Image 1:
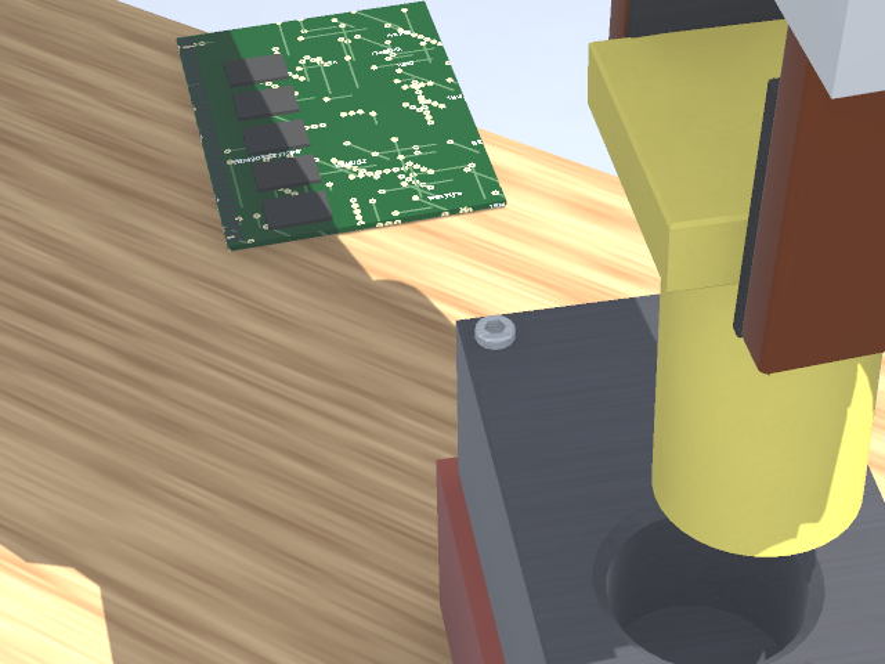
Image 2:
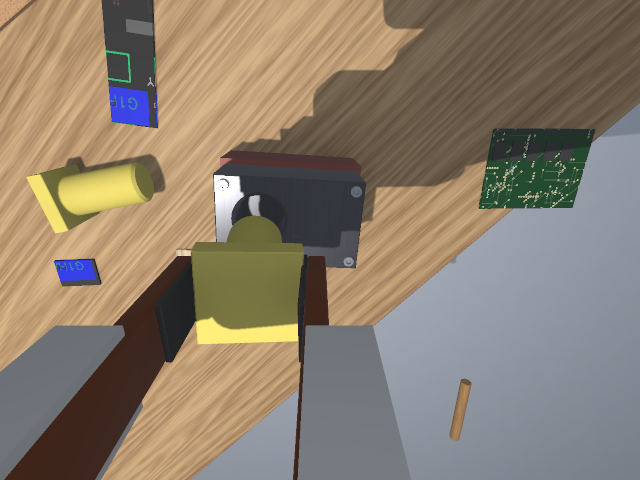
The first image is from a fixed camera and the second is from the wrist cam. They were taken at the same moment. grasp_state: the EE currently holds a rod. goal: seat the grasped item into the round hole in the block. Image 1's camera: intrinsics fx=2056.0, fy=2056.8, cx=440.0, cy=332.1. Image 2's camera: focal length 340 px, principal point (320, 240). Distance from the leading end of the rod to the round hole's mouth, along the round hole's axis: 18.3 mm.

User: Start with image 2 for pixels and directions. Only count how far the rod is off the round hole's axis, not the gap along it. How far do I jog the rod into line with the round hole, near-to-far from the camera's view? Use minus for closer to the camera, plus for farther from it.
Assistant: -5 mm
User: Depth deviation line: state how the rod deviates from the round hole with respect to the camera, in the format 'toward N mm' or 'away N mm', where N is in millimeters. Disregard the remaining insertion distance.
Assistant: away 5 mm
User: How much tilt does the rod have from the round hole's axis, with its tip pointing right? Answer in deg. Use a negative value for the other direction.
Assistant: -4
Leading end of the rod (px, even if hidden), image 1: (756, 492)
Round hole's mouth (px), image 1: (708, 580)
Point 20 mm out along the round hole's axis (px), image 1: (718, 486)
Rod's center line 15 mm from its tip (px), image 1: (763, 410)
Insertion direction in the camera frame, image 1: [0.02, 0.73, 0.69]
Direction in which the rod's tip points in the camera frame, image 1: [0.03, 0.77, 0.63]
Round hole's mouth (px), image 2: (259, 220)
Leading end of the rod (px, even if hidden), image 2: (255, 239)
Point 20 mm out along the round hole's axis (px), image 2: (256, 231)
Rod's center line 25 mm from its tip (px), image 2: (253, 258)
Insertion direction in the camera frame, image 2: [-0.07, -0.37, 0.93]
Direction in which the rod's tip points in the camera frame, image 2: [-0.14, -0.37, 0.92]
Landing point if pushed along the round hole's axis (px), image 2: (258, 228)
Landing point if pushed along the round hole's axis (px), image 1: (744, 577)
